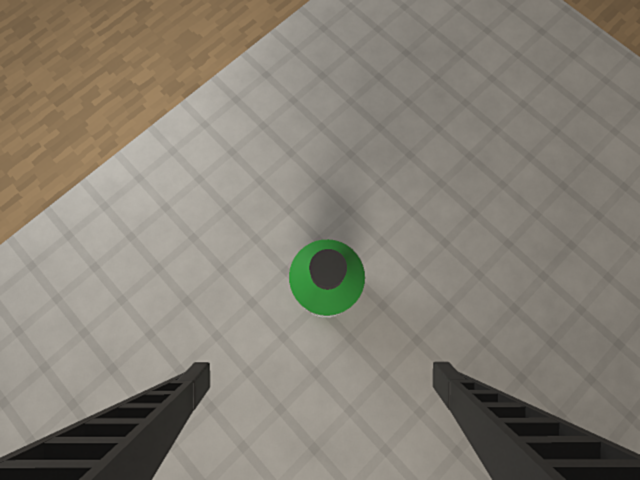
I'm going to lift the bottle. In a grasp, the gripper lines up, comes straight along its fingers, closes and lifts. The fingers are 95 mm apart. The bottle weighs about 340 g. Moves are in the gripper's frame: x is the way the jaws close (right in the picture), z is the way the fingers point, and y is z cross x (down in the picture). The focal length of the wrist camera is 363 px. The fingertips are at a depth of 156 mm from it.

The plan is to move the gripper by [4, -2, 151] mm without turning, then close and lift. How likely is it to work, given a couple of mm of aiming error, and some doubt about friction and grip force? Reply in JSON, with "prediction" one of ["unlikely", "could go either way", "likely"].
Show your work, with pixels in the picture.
Open fingertips: [270, 300] and [382, 300]
Their height above the table: 127 mm
Way in: clear.
The fingers overlap it by 10 mm from their tips.
They meet a corner or a slope.
That's too steep for friction to hold.
Answer: {"prediction": "unlikely"}
